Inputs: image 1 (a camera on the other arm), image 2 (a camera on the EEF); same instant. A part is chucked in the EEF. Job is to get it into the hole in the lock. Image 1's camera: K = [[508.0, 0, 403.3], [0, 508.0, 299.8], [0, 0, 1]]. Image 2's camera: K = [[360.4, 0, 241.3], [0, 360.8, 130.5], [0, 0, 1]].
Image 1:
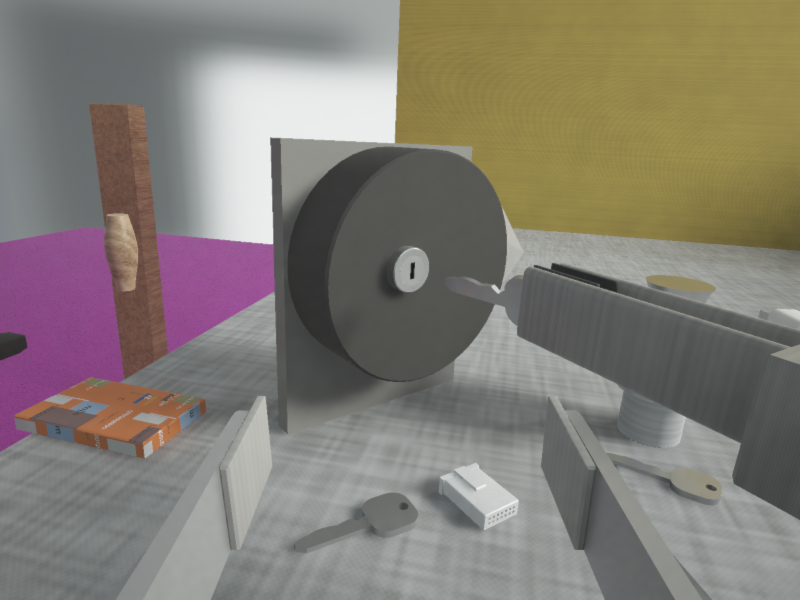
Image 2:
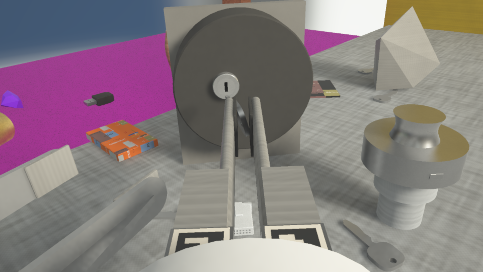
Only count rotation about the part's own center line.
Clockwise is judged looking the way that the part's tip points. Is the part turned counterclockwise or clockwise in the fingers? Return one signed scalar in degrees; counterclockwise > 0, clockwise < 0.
15

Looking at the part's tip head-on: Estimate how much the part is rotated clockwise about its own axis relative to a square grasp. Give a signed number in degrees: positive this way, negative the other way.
15

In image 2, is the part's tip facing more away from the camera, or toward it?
away

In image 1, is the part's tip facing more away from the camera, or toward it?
away

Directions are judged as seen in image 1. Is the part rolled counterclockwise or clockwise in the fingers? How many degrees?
15° counterclockwise
